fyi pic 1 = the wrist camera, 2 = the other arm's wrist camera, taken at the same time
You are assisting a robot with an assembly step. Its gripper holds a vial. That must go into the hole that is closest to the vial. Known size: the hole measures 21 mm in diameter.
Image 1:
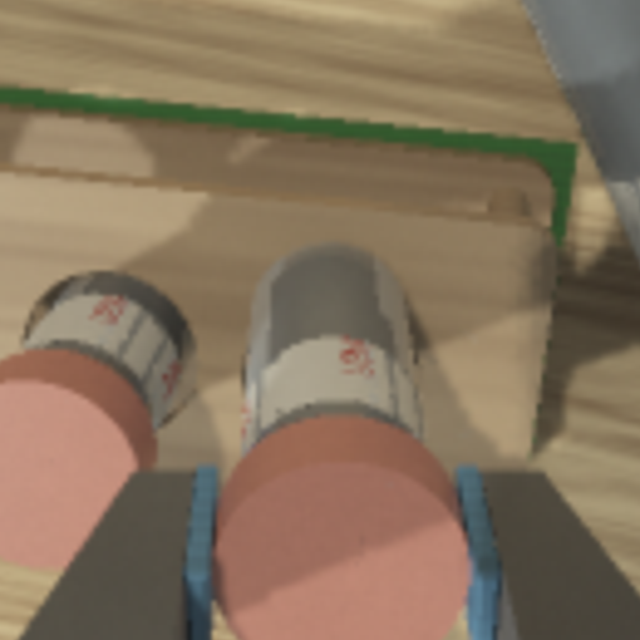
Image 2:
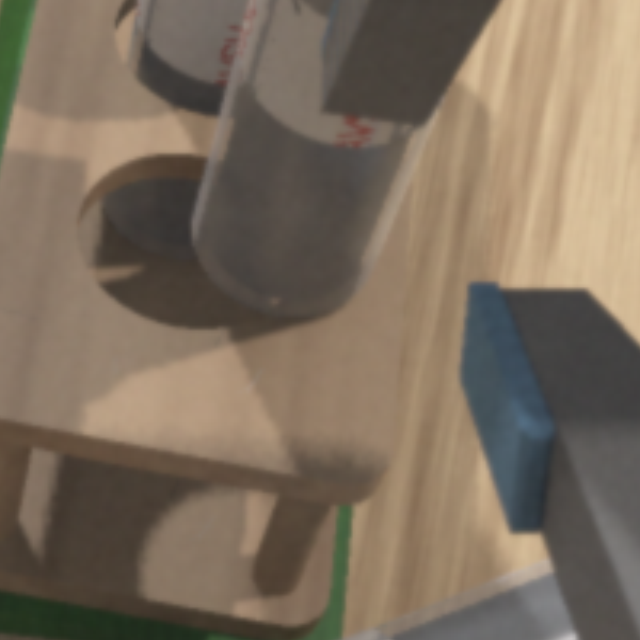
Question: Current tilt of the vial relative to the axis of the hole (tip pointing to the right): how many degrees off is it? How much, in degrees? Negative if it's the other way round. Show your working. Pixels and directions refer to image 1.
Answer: Tip at [328, 313]
50 mm back along its center line: [338, 528]
If it were straight, that would be at [267, 516]
The difference has a component of 71.8 px to the right
At about 11.71 px/mm, that's 71.8 / 11.71 = 6.1 mm
Its rear end leans asin(6.1 / 50) = 7° that way, so its tip points to the left
Final answer: -7
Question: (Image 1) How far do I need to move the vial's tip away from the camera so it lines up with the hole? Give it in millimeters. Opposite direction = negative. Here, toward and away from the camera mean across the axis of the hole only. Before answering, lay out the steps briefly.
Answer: Image 1: tip at [328, 313], hole at [331, 381]
Image 2: tip at [283, 241], hole at [188, 238]
Let g be the gap along the axis, d the offset away from image 1's camera, and s the offset to the right in image 1
s ≈ -2.5 mm
In image 1 it looks -7.3 mm out along the axis: 0.4 g + 0.92 d + 0.02 s = -7.3
In image 2 it looks 2.0 mm out along the axis: 0.64 g + 0.07 d - 0.76 s = 2.0
Solving: g = 1.1 mm, d = -8.3 mm
Final answer: 8.3
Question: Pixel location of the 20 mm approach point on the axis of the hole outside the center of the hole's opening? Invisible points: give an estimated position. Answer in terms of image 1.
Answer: [311, 454]
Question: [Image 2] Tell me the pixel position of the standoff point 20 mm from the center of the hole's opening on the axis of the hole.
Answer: [226, 93]
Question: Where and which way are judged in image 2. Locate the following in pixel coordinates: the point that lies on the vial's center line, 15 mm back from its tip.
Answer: [313, 151]
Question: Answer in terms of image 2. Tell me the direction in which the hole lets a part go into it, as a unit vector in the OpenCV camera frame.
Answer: [-0.12, 0.57, 0.82]
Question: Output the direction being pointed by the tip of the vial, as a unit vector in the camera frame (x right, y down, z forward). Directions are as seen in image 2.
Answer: [-0.09, 0.47, 0.88]
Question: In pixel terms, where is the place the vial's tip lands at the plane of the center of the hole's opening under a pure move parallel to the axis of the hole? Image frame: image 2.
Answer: [280, 248]
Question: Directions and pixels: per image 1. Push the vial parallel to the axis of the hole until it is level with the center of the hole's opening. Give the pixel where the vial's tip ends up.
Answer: [329, 309]
